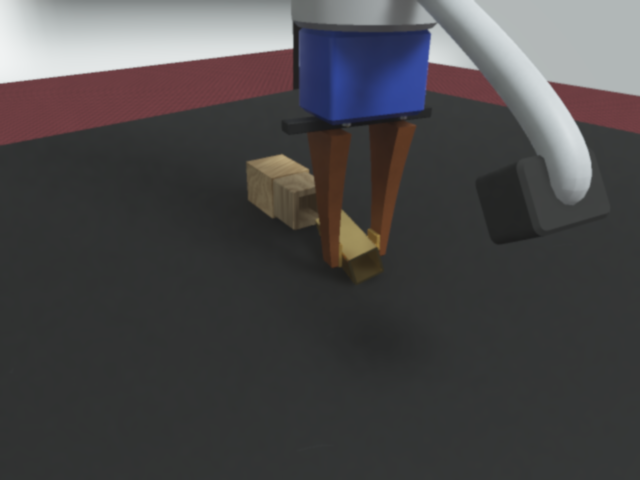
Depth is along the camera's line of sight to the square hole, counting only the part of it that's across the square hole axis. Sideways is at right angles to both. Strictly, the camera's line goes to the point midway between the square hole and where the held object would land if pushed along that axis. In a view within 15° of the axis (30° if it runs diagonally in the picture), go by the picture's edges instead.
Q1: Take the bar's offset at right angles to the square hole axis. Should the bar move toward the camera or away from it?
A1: toward
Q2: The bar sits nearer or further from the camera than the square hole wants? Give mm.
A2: Further, 2 mm.
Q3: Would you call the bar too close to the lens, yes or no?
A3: No
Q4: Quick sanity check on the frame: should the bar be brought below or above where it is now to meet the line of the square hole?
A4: Above
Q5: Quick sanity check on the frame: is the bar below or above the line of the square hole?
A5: Below
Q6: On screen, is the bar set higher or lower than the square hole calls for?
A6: lower
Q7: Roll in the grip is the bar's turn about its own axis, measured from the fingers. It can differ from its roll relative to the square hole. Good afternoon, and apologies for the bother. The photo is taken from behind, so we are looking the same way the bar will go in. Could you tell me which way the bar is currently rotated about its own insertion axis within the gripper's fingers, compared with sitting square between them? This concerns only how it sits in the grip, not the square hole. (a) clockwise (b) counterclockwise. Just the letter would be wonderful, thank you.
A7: b
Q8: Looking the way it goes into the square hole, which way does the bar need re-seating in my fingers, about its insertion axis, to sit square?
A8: Clockwise
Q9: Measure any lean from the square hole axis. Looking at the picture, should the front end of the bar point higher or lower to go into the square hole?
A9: lower
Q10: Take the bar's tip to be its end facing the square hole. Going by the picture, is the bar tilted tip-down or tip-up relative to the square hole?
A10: tip-up
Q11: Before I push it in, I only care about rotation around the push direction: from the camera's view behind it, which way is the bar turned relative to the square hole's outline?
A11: Counterclockwise
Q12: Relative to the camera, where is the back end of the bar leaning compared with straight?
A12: Toward the camera
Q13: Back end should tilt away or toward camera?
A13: away
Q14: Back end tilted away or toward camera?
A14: toward
